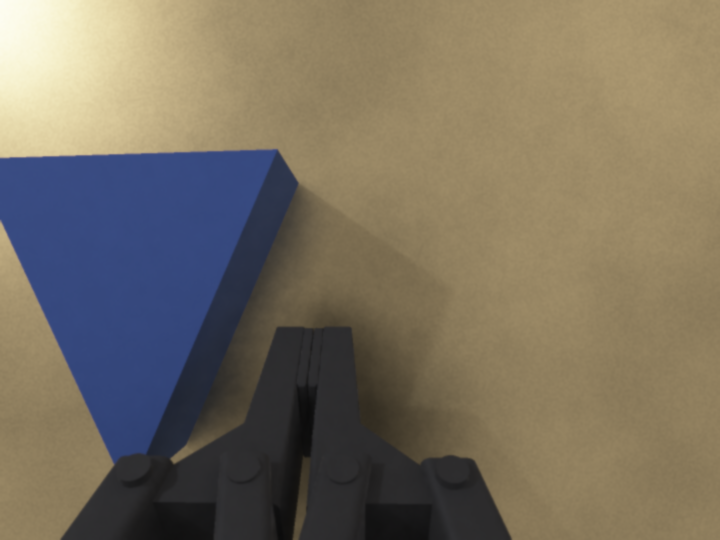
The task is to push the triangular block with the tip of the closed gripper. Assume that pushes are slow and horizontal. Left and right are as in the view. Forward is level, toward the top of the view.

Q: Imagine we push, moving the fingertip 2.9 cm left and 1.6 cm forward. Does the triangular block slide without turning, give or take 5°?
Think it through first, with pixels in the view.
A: The push goes from [316, 364] to [174, 282].
In the view, it goes mostly left.
The center of mass is at [158, 269].
The push's line passes through the center of mass.
Pushing left, through the center of mass, slides it with almost no turn.
Answer: Yes.

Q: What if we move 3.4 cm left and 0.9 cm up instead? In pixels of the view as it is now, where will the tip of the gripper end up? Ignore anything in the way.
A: [127, 370]
